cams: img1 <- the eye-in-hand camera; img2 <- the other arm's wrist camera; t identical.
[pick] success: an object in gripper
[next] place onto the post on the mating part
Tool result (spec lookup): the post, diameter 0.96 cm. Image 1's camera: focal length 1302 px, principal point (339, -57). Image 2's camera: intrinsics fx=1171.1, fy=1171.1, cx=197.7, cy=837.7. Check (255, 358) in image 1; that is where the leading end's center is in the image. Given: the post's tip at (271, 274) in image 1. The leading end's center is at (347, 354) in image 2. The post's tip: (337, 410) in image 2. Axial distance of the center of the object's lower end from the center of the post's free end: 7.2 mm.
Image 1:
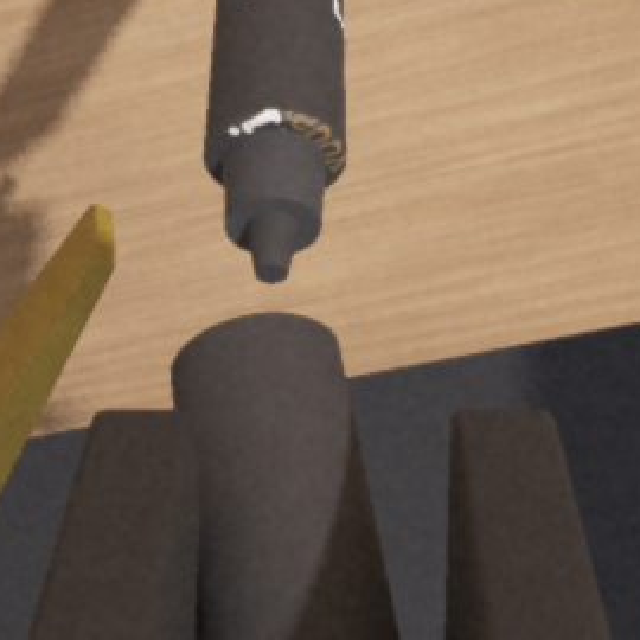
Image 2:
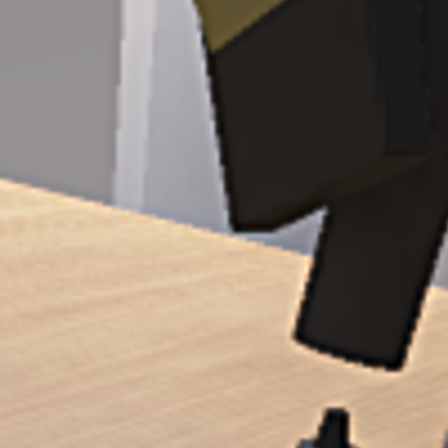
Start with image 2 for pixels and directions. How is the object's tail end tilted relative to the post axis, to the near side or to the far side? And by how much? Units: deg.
7° to the far side

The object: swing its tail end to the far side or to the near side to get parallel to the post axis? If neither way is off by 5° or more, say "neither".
Near side

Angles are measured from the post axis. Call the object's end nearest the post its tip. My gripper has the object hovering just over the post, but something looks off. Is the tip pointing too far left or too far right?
Too far left.

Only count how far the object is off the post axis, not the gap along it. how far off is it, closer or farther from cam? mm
closer, 1.8 mm

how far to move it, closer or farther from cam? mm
farther, 1.8 mm
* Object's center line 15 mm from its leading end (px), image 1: (282, 539)
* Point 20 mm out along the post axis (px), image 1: (264, 504)
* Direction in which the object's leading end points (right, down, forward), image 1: [-0.18, -0.66, 0.73]
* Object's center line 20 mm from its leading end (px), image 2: (401, 168)
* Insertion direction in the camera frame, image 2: [-0.10, 0.80, 0.60]
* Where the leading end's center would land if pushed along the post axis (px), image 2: (336, 414)
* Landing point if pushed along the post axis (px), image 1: (258, 283)
